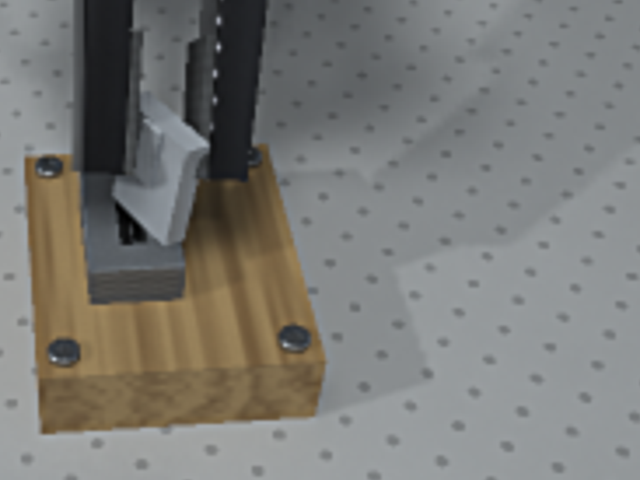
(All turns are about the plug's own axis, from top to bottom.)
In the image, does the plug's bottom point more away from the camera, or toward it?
Away
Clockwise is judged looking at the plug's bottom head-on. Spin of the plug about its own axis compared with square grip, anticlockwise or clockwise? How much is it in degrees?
31° clockwise
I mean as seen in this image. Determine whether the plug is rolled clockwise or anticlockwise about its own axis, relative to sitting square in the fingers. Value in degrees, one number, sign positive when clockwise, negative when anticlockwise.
-31
